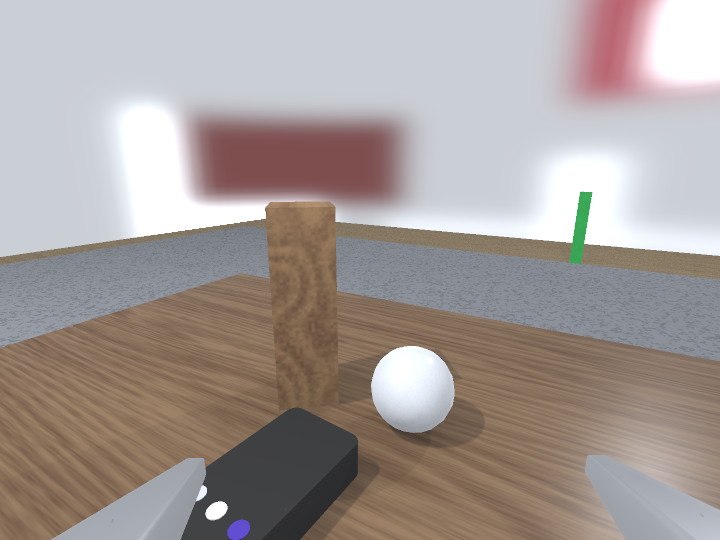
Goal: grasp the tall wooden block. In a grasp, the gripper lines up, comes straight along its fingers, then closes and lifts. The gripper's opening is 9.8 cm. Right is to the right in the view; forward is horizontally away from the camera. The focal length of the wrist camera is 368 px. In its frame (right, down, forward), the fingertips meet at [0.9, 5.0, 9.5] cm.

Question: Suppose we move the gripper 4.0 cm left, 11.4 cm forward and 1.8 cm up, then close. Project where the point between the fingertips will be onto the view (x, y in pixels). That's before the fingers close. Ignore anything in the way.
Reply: [304, 275]

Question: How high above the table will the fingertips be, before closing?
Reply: 7.3 cm

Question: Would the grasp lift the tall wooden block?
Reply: Yes
